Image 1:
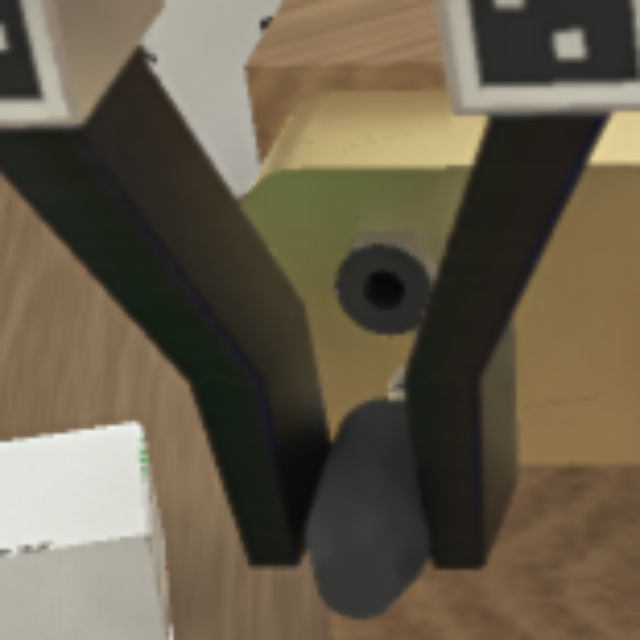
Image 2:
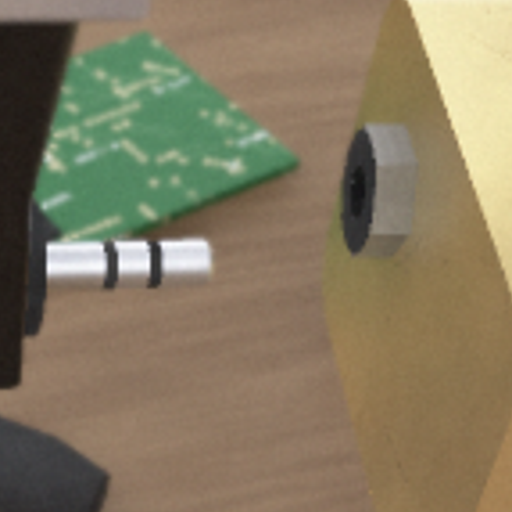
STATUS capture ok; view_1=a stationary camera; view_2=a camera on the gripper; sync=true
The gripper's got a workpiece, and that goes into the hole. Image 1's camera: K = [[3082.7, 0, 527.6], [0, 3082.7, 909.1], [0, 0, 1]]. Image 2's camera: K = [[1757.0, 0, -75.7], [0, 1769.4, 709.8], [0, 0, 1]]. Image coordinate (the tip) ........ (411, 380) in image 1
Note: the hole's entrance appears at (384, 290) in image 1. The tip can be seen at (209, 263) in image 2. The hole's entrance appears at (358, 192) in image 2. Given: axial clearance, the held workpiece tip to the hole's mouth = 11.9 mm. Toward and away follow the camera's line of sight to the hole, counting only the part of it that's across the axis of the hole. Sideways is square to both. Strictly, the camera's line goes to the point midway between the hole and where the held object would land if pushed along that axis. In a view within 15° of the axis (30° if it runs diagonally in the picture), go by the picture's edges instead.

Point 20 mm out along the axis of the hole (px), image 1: (337, 395)
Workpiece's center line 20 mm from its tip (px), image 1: (383, 483)
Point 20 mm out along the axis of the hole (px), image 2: (104, 193)
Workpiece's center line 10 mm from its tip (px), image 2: (83, 266)
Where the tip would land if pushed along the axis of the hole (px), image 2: (360, 262)
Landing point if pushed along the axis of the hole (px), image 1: (437, 318)

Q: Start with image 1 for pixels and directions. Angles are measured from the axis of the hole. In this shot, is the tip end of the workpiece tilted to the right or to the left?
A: It's tilted to the left.

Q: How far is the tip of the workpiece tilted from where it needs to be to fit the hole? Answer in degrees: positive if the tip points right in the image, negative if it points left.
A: -3.1°

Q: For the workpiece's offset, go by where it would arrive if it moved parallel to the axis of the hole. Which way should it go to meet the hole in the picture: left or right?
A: Left

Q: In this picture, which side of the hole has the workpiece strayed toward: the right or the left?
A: It has strayed toward the right.

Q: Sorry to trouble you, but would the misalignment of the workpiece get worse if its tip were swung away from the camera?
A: Yes
